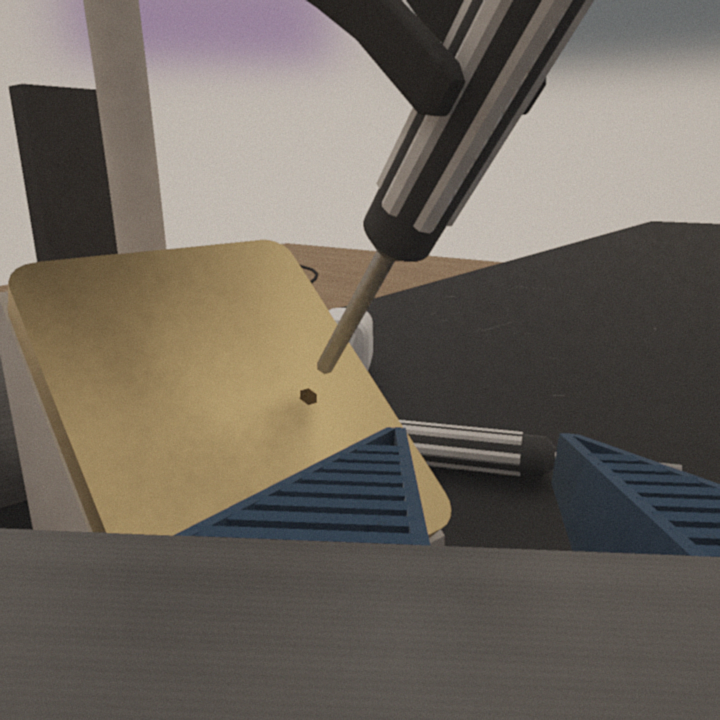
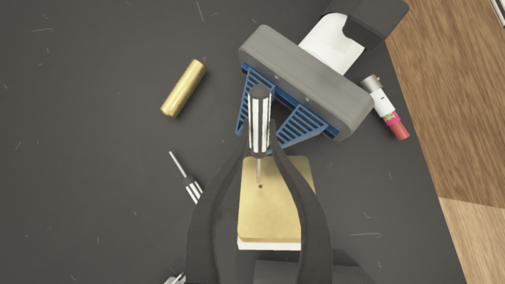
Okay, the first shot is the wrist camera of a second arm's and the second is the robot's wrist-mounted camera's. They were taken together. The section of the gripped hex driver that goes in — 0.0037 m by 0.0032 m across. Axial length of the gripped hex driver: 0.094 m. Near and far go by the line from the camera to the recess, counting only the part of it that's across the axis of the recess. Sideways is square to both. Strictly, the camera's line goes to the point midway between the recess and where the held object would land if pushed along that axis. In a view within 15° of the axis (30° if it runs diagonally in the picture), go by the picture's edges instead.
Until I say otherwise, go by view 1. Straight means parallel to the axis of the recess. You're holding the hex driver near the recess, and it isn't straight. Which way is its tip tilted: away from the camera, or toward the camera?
away
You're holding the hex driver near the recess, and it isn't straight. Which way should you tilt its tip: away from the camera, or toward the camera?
toward
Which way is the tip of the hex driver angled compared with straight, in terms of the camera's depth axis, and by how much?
Away from the camera, 2°
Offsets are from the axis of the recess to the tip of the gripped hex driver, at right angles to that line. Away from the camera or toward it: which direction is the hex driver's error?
Away from the camera.
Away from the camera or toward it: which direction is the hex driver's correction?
Toward the camera.
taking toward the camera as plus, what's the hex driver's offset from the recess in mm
-2 mm
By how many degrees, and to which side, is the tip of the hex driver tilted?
2° to the right
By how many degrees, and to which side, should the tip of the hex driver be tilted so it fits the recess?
2° to the left
